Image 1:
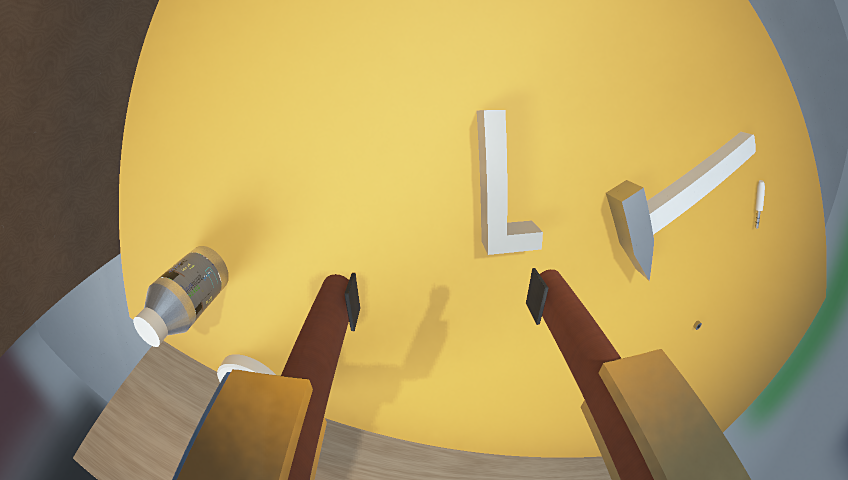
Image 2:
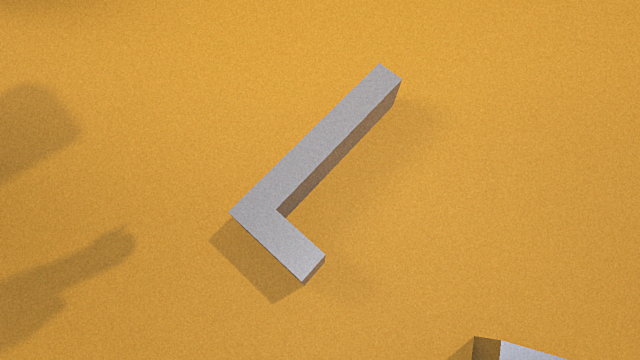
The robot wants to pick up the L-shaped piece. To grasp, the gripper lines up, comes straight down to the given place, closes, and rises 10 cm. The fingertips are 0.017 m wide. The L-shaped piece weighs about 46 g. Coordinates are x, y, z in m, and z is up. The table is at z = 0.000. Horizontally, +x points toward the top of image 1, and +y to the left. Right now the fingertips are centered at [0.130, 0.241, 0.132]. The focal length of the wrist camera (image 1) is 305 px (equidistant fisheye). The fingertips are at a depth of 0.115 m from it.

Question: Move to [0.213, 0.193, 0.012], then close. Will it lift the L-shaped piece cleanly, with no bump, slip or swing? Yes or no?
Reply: No

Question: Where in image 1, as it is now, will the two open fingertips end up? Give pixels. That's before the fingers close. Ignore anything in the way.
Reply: [452, 87] and [543, 93]

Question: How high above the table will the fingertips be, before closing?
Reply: 0.012 m

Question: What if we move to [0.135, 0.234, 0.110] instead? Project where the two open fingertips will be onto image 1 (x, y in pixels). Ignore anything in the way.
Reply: [381, 254] and [529, 251]

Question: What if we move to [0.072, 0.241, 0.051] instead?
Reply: [385, 296] and [479, 293]

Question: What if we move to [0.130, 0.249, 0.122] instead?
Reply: [343, 277] and [504, 274]

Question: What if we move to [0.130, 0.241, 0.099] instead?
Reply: [369, 252] and [507, 249]
